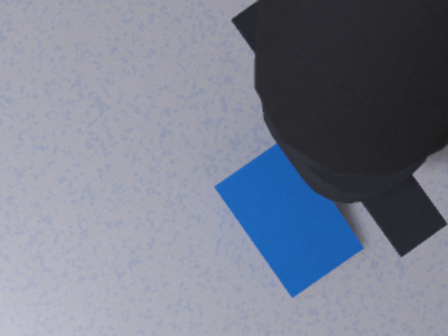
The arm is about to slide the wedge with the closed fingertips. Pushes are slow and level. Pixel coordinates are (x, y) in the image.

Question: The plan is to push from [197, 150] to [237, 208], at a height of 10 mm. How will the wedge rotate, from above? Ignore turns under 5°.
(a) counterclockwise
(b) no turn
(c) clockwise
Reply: a
